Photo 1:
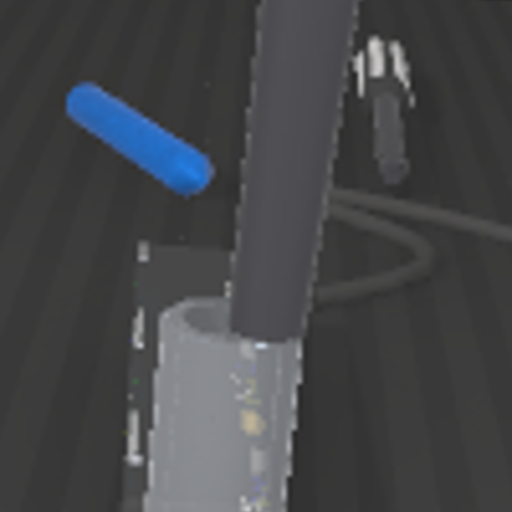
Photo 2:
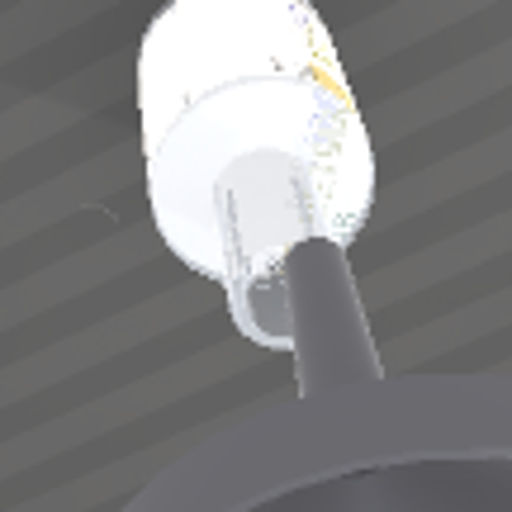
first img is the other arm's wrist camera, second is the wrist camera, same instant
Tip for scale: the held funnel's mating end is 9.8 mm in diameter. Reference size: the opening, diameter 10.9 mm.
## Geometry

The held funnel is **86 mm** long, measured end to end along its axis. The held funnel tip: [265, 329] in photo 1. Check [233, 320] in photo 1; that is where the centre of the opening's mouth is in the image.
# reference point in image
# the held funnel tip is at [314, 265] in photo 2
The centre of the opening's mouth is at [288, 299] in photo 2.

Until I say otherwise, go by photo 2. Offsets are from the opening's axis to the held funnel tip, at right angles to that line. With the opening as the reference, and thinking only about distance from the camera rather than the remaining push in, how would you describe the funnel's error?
Closer to the camera than the target
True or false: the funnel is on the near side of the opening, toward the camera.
True
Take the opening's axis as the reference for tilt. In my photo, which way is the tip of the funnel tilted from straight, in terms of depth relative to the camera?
Away from the camera
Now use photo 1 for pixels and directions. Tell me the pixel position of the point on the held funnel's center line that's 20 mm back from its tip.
[291, 139]
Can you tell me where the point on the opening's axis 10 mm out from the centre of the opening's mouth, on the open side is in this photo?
[242, 228]
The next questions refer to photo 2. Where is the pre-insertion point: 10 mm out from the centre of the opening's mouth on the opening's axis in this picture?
[297, 340]
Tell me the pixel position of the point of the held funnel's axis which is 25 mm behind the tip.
[337, 368]
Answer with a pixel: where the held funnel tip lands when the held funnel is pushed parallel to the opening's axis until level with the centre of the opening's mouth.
[313, 262]
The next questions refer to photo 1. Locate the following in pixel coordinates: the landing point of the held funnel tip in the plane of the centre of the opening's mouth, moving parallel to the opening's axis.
[264, 338]
